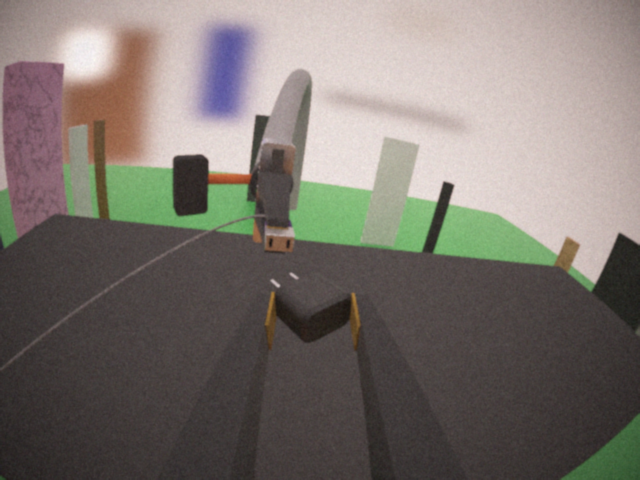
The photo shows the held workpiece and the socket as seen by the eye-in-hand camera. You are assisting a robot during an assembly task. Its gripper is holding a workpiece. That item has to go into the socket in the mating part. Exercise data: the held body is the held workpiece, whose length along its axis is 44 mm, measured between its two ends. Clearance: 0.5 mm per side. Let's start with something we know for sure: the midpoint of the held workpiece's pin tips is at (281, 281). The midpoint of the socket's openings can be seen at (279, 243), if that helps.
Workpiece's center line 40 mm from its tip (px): (325, 316)
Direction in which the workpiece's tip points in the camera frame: [-0.62, -0.32, 0.72]
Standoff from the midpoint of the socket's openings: 50 mm
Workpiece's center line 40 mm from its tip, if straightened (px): (286, 327)
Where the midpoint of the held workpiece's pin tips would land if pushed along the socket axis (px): (276, 243)
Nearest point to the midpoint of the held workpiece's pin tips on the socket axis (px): (284, 281)
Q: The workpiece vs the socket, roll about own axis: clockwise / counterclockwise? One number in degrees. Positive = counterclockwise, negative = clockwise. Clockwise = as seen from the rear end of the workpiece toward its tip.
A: 8
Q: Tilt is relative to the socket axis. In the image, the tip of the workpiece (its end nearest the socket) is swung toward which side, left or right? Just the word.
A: left
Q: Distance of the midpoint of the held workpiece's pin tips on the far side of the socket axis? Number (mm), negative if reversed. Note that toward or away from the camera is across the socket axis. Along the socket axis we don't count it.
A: -1
